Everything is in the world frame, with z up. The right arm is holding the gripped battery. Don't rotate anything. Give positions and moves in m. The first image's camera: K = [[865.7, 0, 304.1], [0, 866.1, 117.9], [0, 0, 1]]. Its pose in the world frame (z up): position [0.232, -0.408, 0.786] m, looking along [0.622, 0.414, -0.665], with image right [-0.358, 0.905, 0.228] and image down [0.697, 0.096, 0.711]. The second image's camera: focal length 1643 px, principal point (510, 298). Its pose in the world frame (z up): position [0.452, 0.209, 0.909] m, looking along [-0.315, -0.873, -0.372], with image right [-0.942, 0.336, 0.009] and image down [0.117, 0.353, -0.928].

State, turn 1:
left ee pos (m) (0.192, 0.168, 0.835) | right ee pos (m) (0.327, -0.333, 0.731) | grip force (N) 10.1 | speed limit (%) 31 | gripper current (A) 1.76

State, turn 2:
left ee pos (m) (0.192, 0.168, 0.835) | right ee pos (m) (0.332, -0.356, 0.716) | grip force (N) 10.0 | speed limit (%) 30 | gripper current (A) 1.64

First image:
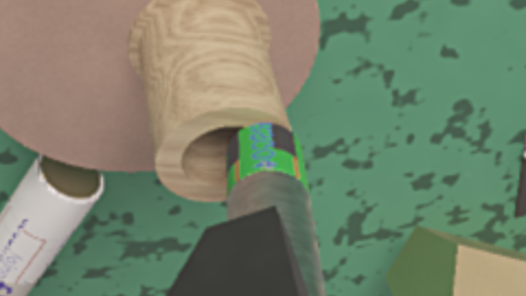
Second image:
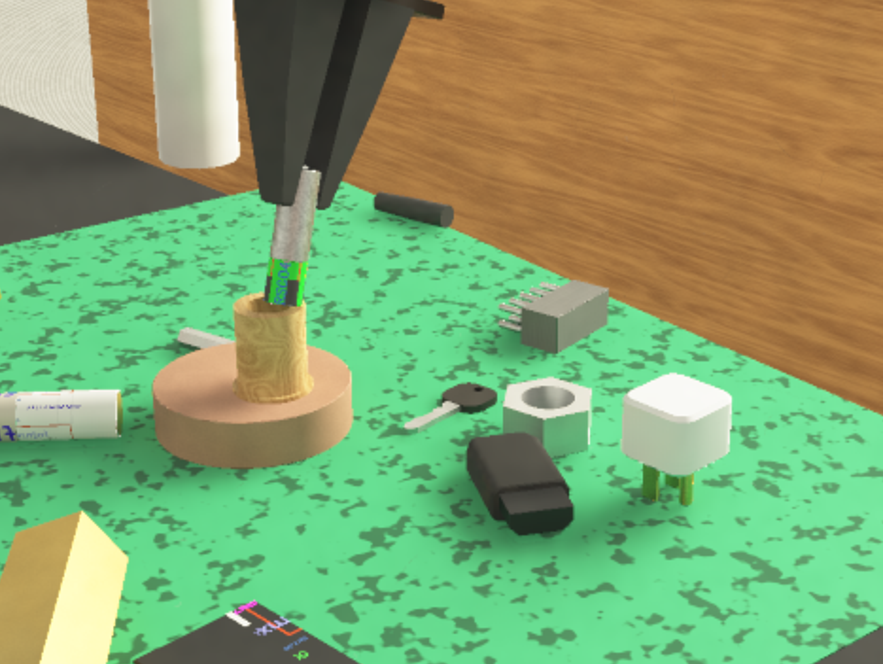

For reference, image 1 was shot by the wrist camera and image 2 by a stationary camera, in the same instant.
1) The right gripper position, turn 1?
(0.327, -0.333, 0.731)

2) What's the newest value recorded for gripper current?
1.64 A

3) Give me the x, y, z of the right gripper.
(0.332, -0.356, 0.716)
